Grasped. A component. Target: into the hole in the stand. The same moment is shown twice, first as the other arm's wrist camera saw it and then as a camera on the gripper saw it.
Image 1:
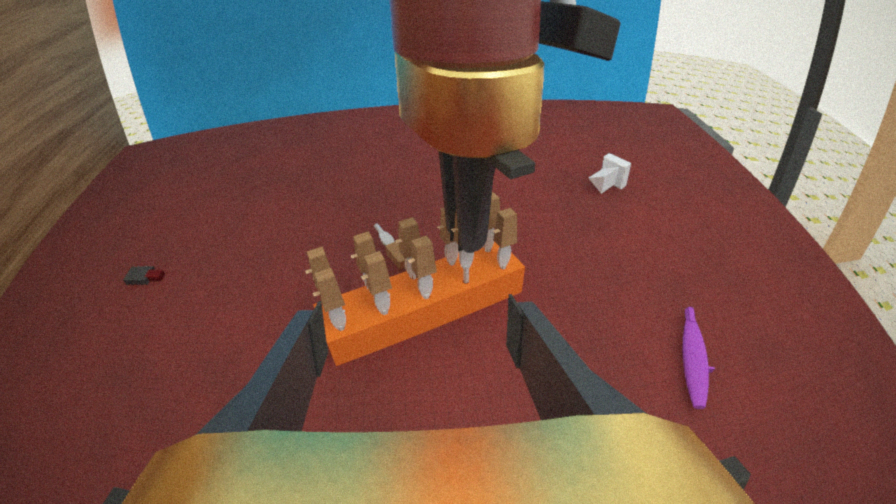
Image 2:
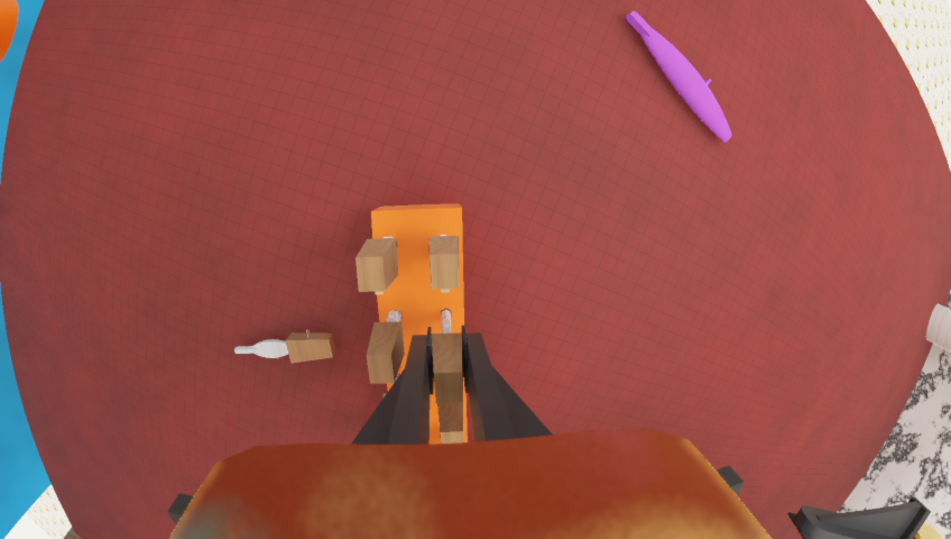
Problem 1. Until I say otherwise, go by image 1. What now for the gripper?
It's lined up and straight, so slide it straight in.
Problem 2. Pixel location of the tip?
(466, 281)
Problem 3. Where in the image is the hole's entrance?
(466, 281)
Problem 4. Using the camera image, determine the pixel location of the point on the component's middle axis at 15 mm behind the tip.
(466, 264)
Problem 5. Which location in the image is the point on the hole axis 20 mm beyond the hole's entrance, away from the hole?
(466, 259)
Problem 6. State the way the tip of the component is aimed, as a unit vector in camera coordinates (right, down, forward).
[0.02, 0.76, 0.65]
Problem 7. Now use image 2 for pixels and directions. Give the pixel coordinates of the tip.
(446, 313)
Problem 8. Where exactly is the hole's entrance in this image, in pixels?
(446, 313)
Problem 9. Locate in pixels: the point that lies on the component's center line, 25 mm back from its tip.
(446, 338)
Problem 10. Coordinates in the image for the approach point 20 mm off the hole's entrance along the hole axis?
(446, 332)
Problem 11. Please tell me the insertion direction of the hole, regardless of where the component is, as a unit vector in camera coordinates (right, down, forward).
[-0.09, -0.27, 0.96]
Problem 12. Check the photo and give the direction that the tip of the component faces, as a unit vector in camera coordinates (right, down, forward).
[-0.09, -0.27, 0.96]
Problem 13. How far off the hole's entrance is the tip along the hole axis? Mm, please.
0.2 mm
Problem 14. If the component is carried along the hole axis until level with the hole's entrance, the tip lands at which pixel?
(446, 313)
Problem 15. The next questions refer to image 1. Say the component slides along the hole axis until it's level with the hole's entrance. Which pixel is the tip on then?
(466, 281)
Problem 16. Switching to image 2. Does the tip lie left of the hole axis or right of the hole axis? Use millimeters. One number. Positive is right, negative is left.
0.0
